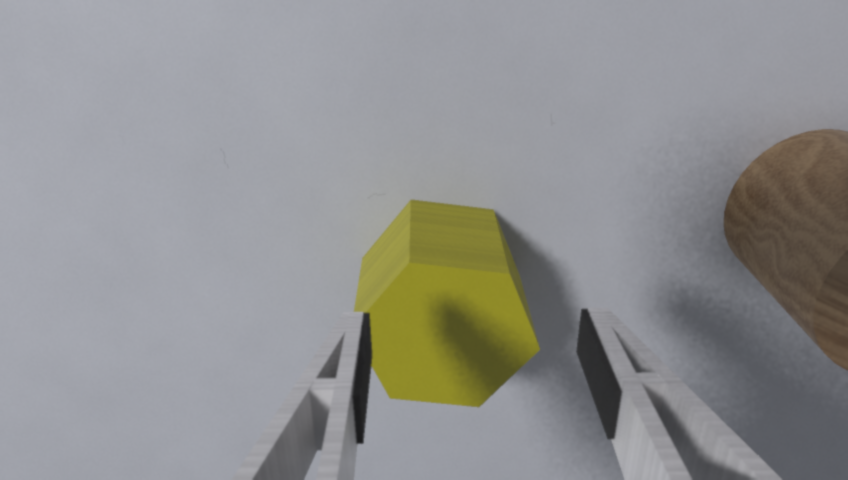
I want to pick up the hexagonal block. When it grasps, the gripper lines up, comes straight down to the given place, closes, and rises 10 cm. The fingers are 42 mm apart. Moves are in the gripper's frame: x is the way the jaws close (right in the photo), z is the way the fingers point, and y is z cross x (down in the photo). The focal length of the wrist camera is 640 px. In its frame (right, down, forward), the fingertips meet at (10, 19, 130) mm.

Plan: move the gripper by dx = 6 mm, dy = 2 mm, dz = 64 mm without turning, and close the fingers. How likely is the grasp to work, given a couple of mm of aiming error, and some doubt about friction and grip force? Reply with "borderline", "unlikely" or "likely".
unlikely

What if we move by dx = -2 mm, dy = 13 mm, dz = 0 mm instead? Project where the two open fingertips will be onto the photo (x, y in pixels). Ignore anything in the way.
(366, 384) and (564, 381)

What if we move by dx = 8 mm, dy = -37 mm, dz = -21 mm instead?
(405, 212) and (691, 207)

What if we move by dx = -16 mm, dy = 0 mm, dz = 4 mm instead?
(295, 325) and (497, 321)
